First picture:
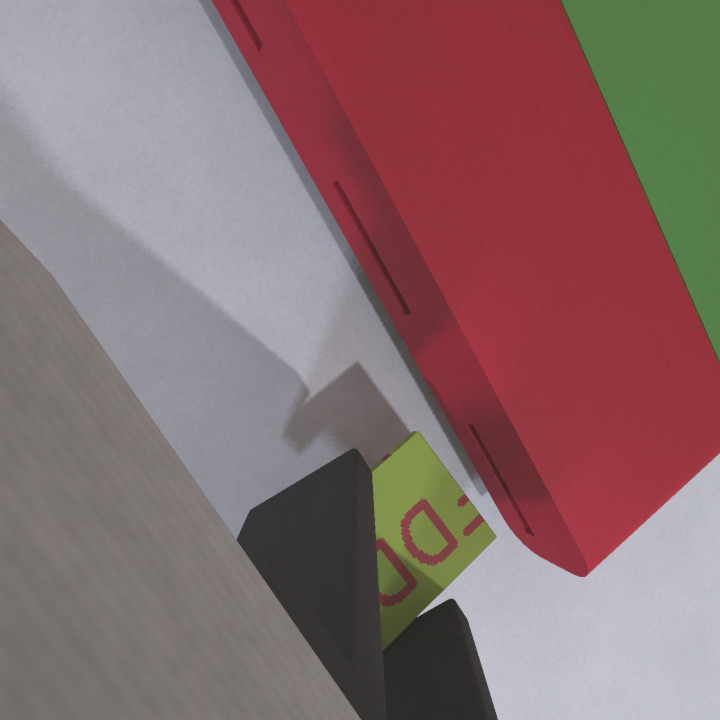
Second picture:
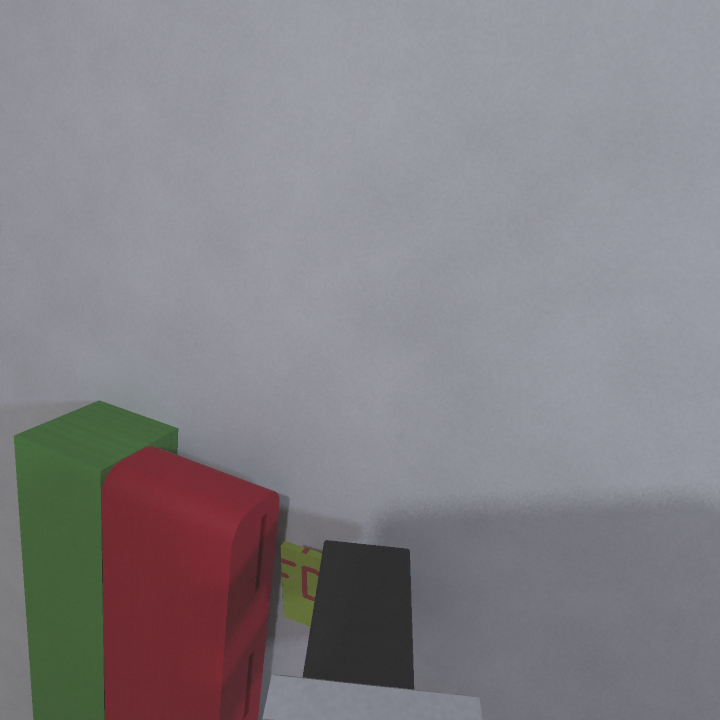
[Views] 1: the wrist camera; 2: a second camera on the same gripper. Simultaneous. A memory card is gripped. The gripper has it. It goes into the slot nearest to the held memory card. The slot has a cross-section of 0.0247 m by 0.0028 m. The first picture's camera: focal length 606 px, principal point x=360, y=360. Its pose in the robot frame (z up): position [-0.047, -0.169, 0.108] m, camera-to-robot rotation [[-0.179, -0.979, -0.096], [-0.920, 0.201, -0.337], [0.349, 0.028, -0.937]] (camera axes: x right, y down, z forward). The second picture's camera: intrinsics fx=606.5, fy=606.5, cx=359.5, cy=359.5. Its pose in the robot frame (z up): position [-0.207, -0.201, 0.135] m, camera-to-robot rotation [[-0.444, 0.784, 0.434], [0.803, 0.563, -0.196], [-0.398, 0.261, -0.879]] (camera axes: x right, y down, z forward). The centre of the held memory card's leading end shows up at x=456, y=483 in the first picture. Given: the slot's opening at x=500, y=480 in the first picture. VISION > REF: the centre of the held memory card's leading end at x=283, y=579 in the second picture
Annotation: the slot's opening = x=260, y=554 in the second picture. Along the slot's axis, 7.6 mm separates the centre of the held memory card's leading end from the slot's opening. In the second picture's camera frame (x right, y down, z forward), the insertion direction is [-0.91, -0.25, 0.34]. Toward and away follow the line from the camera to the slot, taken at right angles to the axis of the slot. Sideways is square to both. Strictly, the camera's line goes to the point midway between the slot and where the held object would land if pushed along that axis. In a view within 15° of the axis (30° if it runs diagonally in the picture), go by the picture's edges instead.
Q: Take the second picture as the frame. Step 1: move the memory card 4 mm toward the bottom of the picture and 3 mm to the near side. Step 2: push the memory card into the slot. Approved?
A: Not yet. That move goes the wrong way. Tilt the memory card's back end 4° toward the bottom of the picture and 4° to the far side, pivoting on its leading end. Turn it 5° clockwise, as seen from its back end. Move the memory card 4 mm toward the top of the picture and 3 mm to the near side. Then push it straight in.
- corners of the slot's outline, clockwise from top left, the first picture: x=465, y=423, x=473, y=425, x=534, y=536, x=525, y=532
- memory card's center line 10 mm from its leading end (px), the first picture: x=414, y=522
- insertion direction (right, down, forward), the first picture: [0.80, -0.54, 0.28]
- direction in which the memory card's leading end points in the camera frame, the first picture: [0.75, -0.61, 0.26]
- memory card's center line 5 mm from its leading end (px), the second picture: x=300, y=585
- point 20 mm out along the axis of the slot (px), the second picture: x=327, y=581
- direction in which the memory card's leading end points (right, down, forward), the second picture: [-0.91, -0.17, 0.37]
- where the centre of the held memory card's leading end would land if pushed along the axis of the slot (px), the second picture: x=259, y=569
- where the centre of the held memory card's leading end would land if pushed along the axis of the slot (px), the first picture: x=488, y=458
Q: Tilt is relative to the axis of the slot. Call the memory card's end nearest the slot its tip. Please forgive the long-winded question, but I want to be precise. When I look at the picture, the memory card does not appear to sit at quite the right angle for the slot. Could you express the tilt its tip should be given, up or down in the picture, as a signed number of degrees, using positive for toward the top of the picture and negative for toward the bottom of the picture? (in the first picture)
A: -4°
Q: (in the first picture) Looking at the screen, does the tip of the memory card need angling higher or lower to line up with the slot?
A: Lower
